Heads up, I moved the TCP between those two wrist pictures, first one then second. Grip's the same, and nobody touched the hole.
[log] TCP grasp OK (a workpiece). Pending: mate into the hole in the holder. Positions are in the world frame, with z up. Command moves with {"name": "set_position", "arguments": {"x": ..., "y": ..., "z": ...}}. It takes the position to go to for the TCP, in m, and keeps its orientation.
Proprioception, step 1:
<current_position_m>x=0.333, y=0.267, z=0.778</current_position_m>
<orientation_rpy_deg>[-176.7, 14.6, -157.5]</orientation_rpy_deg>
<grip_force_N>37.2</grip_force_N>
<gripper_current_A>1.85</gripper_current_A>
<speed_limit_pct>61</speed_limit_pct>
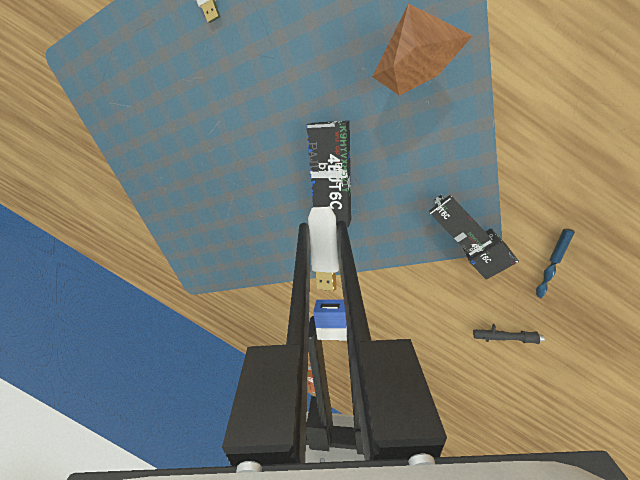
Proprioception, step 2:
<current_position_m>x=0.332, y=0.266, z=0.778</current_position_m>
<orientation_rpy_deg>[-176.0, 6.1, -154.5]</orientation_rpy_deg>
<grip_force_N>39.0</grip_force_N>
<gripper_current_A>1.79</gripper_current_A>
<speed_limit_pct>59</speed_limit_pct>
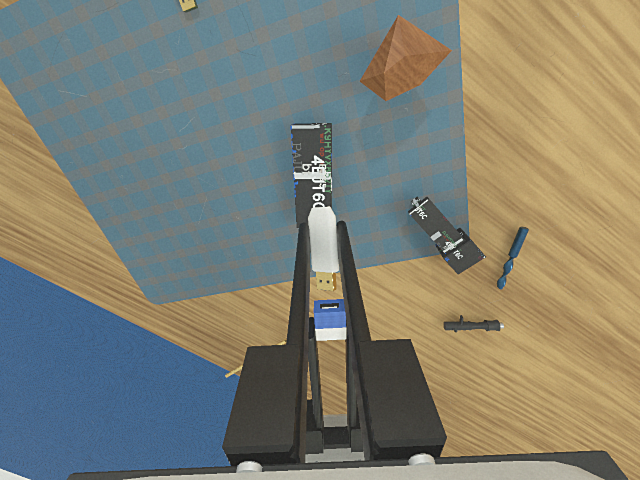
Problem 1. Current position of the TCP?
x=0.332, y=0.266, z=0.778
